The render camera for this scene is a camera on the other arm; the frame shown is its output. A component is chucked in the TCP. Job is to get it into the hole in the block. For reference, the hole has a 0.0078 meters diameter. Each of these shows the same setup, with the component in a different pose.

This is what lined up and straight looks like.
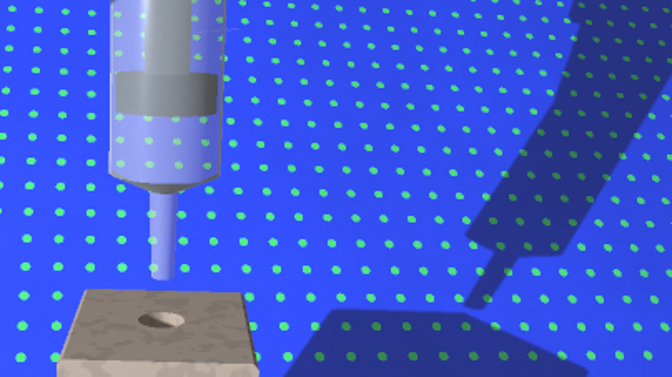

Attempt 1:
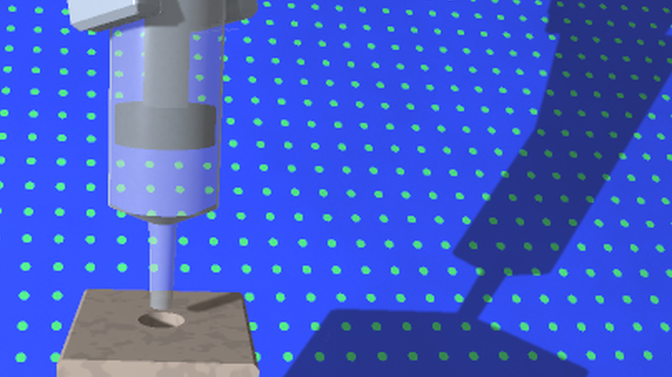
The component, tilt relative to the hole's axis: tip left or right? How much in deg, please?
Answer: 0.0 degrees
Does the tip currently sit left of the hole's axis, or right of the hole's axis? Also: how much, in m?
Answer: 0.000 m
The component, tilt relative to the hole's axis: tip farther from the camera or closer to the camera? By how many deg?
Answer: 0.0 degrees
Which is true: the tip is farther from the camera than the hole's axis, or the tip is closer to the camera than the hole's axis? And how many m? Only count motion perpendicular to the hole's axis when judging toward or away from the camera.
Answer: 0.000 m
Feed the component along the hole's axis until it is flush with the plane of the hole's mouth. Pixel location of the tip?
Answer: [160, 319]

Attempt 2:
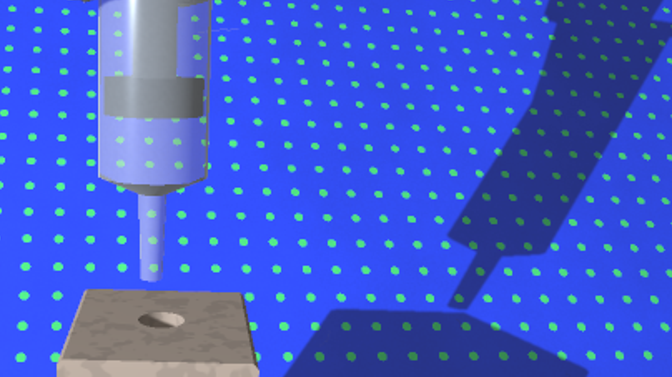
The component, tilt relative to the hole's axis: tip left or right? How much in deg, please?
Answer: right, 0.4 degrees
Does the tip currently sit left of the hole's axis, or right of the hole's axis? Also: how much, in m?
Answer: left, 0.002 m
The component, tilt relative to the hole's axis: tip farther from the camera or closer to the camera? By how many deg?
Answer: closer, 1.5 degrees
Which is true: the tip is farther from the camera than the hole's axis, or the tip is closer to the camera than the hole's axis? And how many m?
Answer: farther, 0.002 m
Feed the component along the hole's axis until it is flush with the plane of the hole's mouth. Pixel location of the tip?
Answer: [150, 316]

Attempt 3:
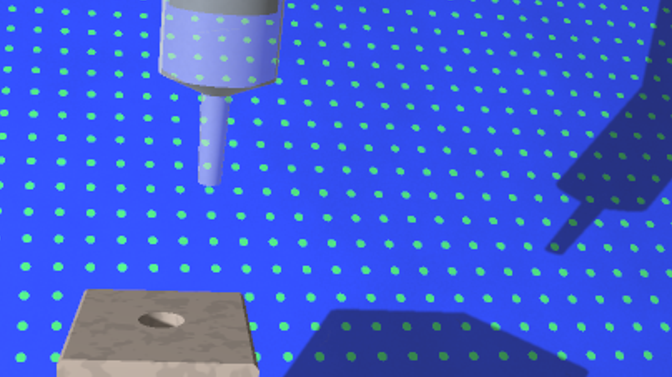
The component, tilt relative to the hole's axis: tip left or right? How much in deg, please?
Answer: left, 2.3 degrees
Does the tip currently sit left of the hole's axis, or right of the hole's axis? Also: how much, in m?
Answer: right, 0.007 m
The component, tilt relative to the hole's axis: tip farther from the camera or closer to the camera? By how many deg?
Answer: farther, 8.3 degrees
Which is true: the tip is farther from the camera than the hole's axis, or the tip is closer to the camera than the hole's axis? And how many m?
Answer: closer, 0.003 m
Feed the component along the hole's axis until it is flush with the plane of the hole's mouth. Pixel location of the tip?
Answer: [204, 327]
